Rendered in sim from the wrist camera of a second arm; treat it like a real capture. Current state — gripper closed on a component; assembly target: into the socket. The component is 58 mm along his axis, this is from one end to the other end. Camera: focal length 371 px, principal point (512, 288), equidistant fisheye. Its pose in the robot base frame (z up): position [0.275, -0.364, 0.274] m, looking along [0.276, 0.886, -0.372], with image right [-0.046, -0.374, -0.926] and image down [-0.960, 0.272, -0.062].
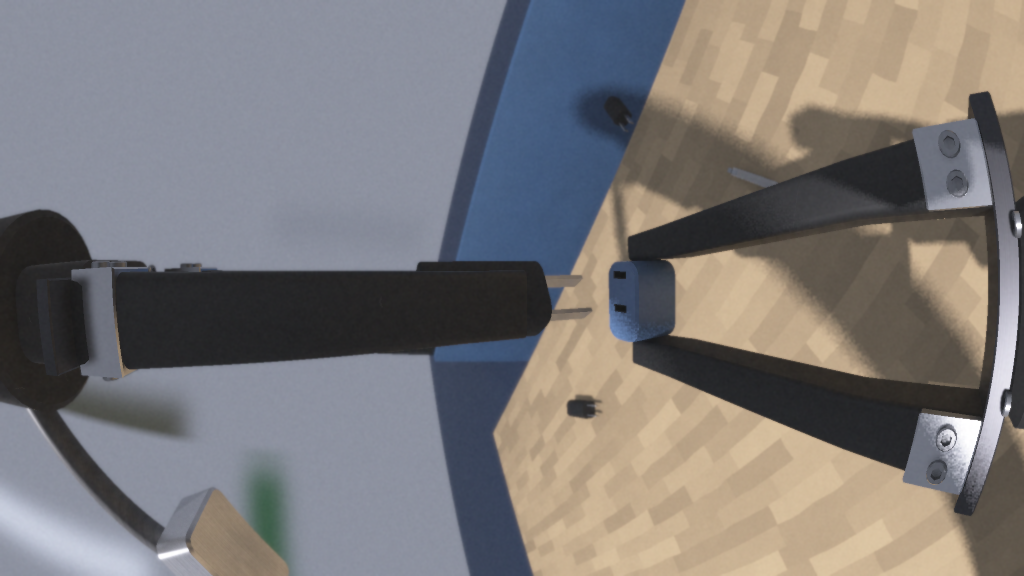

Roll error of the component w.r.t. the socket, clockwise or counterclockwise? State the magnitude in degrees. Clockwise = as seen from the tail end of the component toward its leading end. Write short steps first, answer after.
Across its leading end, its midline runs from (578, 279) to (588, 315)
Matched to the socket, that would run from (583, 276) to (583, 316)
So it's rolled about 30° counterclockwise
=> counterclockwise, 30 degrees
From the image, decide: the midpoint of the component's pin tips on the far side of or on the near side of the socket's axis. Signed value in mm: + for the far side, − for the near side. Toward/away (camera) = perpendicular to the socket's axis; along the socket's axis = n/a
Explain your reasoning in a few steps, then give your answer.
Leading end at (583, 296), socket at (620, 291)
Gap along the axis ≈ 16.7 mm
Pushed straight in, it lands at (620, 293)
Its miss has a component of 0.1 px to the near side
Scale that way ≈ 1.6 px/mm
Offset = 0.1 / 1.6 = 0.1 mm
=> -0.1
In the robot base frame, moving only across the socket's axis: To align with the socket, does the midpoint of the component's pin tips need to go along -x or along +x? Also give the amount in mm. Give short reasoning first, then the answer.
Move toward the bottom of the picture ≈ -0.5 mm, along [-0.97, 0.20, -0.13]
Move to the far side ≈ 0.1 mm, along [0.21, 0.98, -0.02]
x: -0.5 × -0.97 + 0.1 × 0.21 = 0.5 mm
=> +x, 0.5 mm
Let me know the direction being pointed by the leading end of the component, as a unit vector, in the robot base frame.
[0.08, -0.03, -1.00]
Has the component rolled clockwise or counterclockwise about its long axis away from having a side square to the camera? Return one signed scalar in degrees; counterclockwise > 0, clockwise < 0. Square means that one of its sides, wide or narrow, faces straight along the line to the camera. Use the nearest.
25
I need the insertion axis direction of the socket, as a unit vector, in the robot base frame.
[0.12, -0.04, -0.99]
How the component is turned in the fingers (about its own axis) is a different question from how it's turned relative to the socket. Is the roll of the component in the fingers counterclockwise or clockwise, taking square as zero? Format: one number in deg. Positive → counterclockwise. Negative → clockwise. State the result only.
30
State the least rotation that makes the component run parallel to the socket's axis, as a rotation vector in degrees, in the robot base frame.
[-1, -2, 0]
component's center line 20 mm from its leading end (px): (532, 298)
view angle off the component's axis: 58 degrees
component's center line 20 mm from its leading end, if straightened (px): (532, 301)
